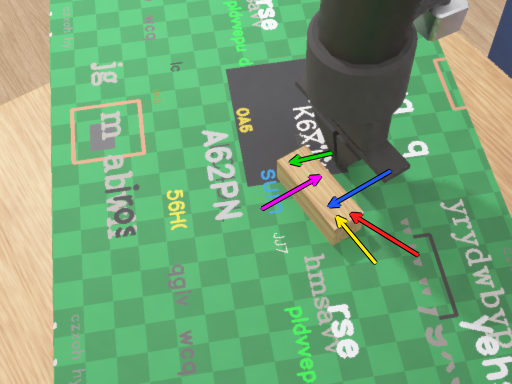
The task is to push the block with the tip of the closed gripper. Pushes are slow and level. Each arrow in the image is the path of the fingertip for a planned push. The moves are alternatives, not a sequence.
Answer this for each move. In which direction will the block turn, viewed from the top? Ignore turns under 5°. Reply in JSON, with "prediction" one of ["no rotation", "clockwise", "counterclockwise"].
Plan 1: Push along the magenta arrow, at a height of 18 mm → {"prediction": "clockwise"}
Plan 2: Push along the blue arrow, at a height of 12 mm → {"prediction": "clockwise"}
